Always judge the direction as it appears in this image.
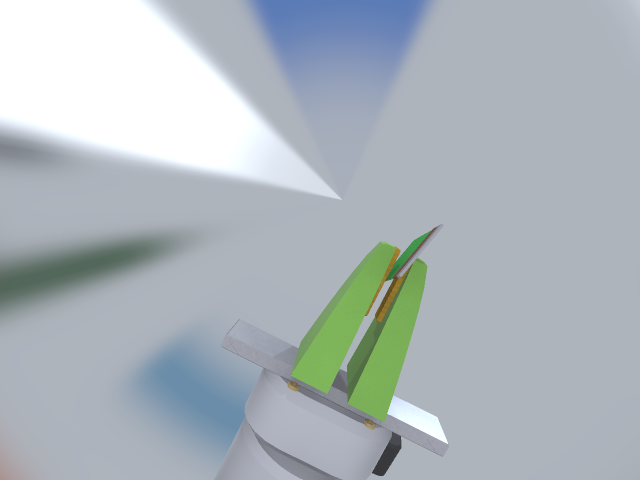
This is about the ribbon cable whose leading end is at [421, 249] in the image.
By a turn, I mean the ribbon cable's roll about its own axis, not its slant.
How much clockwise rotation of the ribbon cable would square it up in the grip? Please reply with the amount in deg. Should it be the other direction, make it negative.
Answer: -15.0
